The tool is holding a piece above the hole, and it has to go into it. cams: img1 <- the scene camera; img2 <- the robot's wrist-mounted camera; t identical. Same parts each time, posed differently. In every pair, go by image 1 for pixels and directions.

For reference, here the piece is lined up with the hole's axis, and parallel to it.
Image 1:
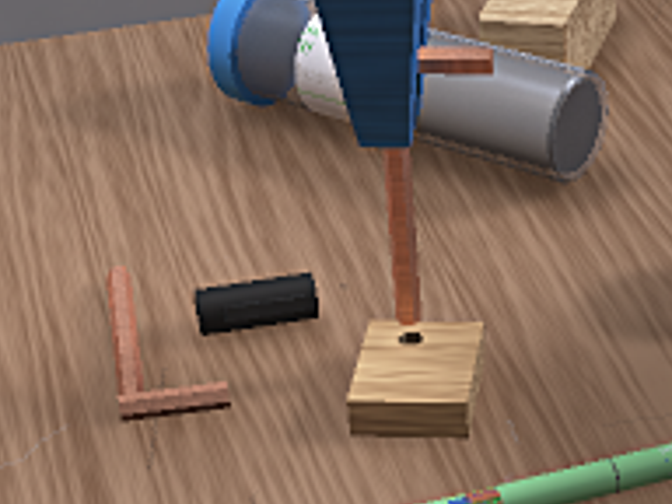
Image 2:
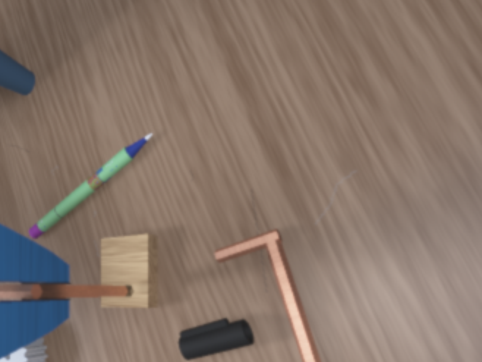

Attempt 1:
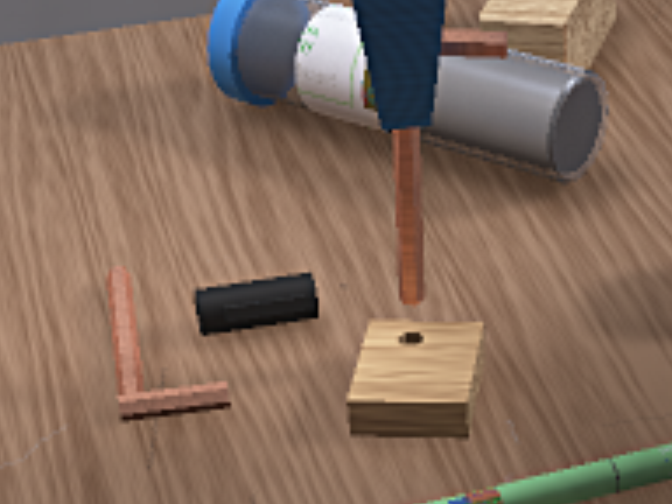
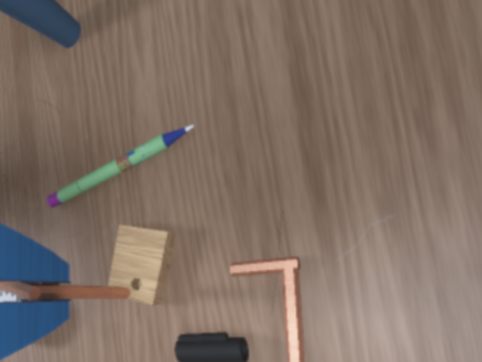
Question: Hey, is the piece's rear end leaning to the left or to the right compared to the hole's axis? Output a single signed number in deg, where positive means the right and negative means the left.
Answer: +2
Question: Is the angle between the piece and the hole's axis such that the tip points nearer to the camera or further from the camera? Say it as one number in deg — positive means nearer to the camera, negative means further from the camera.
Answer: -1
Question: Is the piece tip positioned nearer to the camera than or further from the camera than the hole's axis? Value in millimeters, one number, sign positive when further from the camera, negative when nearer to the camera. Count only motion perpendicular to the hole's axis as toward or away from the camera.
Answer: +4.4
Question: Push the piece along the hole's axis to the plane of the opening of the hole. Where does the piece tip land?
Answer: (414, 329)

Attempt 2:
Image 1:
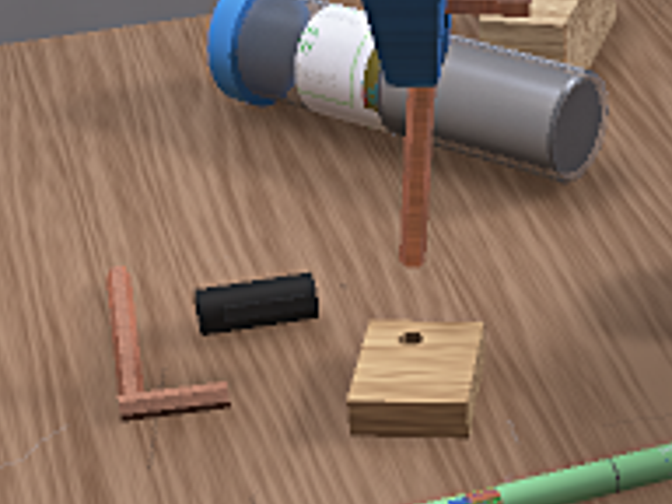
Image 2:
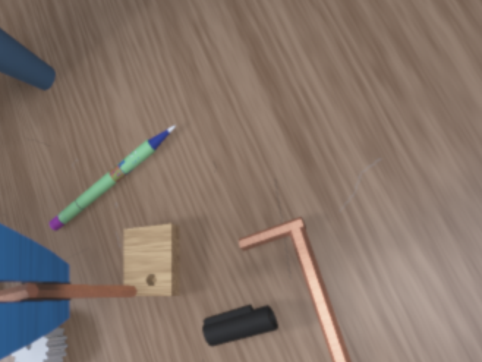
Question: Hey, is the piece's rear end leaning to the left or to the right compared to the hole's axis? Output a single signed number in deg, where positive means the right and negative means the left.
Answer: +6
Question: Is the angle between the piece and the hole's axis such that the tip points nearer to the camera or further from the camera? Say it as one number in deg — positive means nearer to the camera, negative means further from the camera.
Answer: -1
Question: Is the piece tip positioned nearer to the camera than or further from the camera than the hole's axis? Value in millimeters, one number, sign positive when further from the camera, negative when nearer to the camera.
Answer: +5.5
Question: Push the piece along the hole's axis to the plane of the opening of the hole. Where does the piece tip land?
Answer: (417, 326)

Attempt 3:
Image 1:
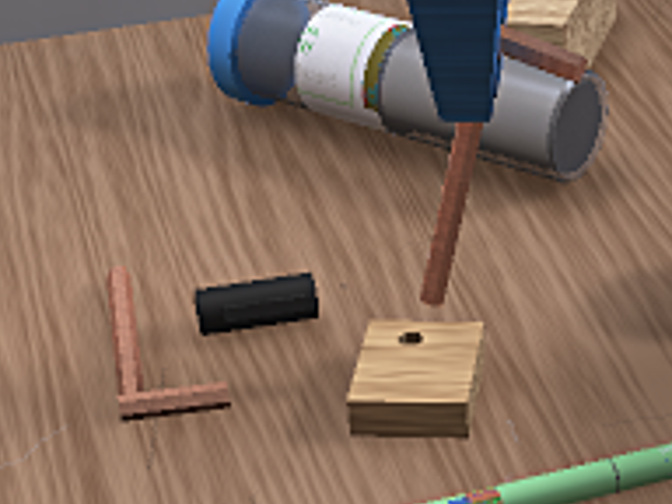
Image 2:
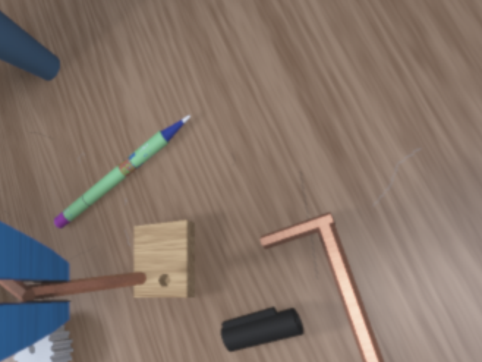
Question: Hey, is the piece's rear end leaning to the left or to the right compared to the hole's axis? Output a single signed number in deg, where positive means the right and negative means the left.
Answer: +15
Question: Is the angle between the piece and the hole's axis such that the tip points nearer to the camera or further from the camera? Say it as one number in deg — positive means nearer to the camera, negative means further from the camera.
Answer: +4
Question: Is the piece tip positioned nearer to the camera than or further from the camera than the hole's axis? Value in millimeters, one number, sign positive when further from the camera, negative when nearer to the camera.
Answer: -2.0
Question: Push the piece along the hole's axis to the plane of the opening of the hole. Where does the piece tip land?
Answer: (434, 341)

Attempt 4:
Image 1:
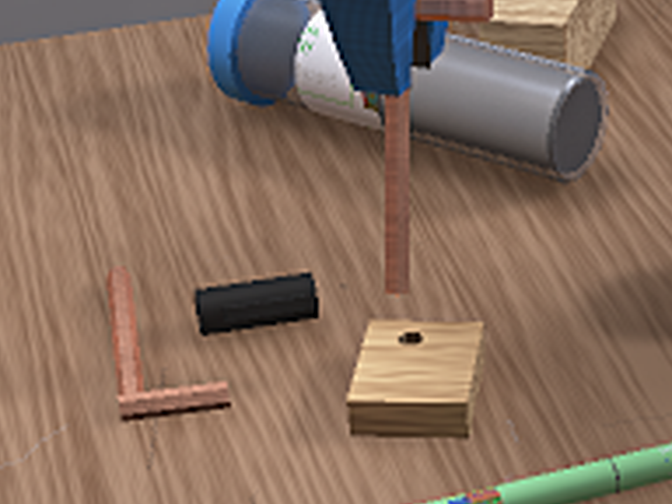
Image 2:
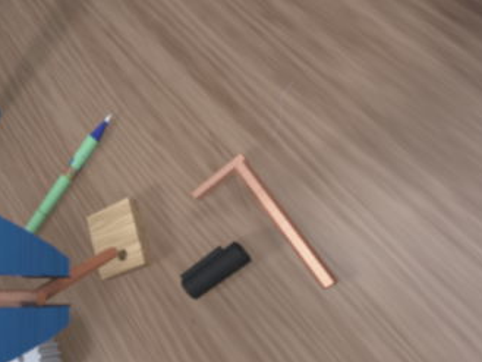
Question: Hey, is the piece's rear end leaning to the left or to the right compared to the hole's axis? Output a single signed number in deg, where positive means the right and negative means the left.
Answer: +5
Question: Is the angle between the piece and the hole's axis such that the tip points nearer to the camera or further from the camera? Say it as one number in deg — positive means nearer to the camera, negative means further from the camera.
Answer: +20
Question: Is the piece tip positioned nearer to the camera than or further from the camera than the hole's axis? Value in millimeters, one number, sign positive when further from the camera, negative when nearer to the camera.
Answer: +0.4
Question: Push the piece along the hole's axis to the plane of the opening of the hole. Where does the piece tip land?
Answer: (400, 338)
